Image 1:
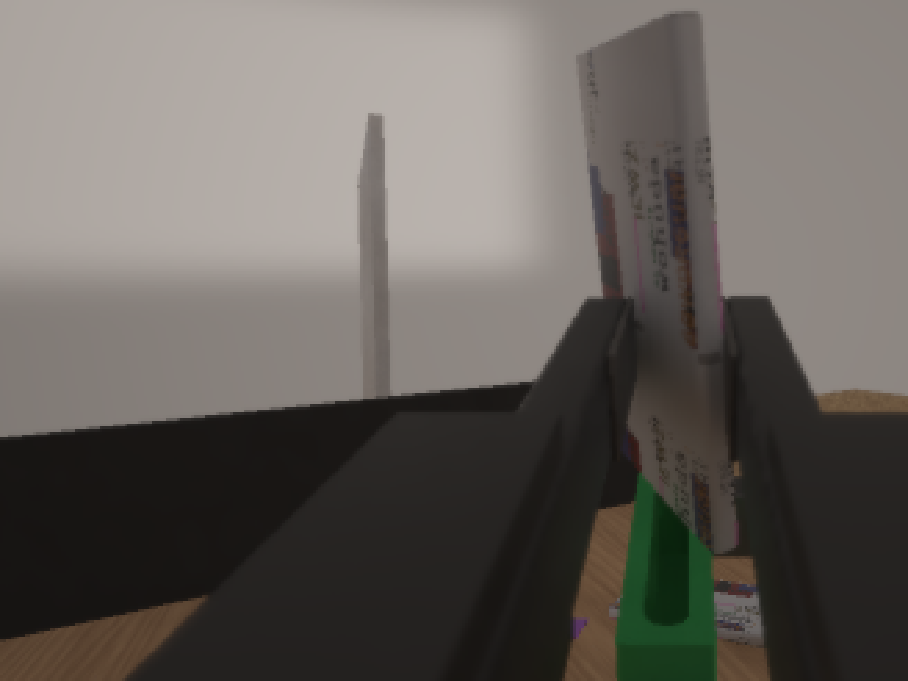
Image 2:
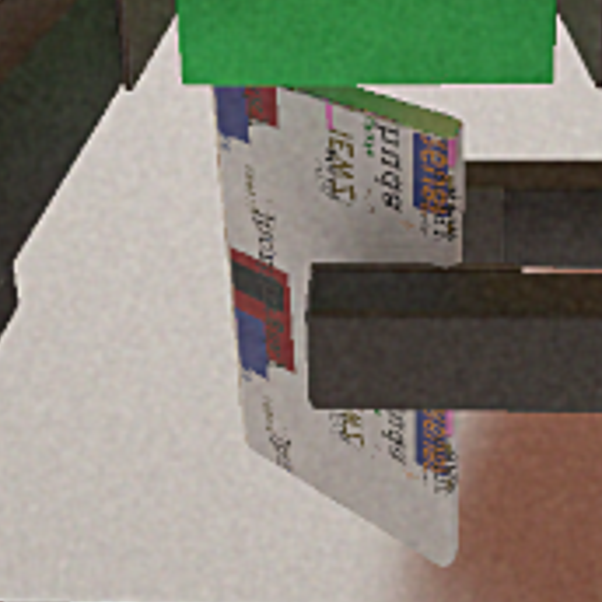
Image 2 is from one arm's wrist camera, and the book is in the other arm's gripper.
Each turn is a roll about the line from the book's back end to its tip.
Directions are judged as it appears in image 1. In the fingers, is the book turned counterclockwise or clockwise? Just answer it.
Counterclockwise
